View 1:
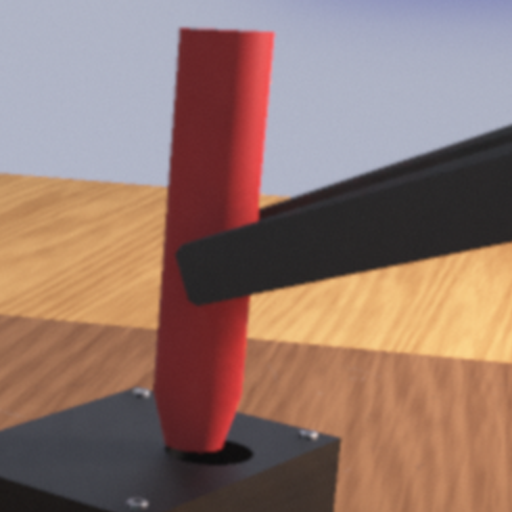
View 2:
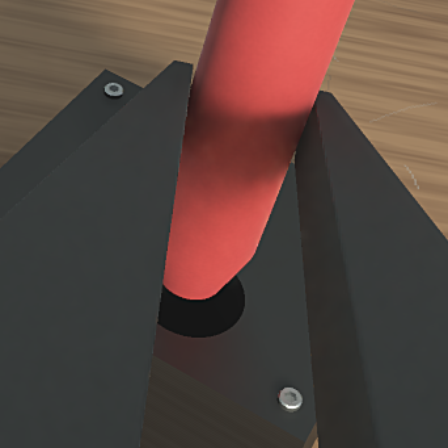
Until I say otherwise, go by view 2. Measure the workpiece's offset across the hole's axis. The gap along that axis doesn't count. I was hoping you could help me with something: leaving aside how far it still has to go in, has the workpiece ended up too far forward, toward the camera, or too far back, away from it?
back
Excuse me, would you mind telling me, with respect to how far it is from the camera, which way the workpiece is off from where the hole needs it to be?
Too far from the camera
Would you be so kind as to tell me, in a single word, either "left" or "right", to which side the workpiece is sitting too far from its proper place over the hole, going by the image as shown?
left
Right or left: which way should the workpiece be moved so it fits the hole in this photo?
right
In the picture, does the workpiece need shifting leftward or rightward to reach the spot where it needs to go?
It needs shifting rightward.
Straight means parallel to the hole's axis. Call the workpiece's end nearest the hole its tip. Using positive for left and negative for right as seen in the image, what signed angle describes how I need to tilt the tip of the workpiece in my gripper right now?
-3°
